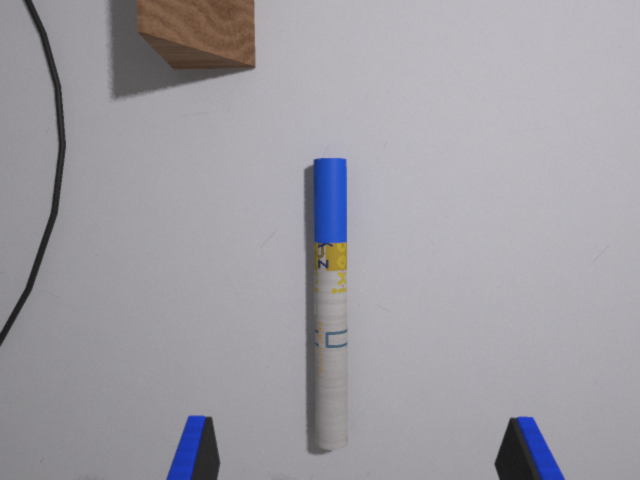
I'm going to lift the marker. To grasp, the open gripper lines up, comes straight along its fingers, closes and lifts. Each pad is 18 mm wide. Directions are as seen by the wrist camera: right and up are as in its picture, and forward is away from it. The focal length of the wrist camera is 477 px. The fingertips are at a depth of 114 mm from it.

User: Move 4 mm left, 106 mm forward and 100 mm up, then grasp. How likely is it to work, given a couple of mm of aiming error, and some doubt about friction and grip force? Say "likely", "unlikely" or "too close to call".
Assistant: unlikely

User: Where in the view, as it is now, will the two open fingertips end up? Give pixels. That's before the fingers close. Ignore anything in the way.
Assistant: (257, 127) and (405, 127)

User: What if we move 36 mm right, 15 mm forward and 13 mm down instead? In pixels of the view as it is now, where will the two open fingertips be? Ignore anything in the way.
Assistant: (361, 463) and (611, 464)
